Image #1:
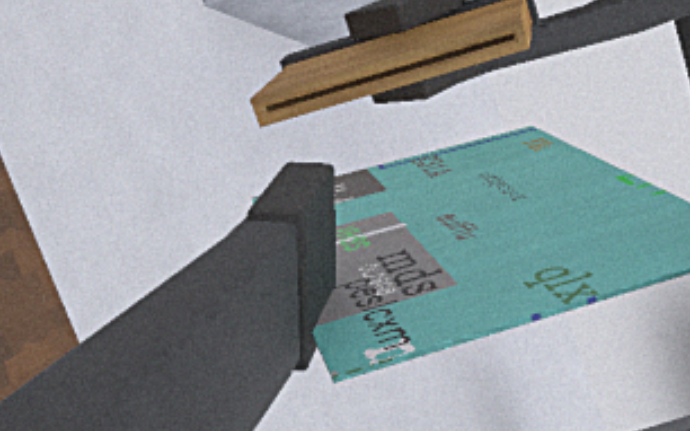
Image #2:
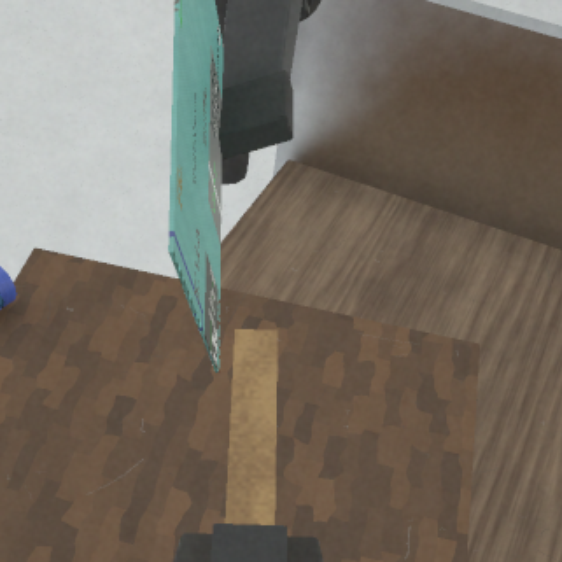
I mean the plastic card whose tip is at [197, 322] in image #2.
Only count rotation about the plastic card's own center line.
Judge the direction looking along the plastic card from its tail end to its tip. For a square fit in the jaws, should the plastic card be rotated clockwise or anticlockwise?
clockwise
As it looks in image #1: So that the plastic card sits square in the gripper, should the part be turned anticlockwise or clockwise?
clockwise
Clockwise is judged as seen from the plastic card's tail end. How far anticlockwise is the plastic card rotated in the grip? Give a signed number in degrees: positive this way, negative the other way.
13
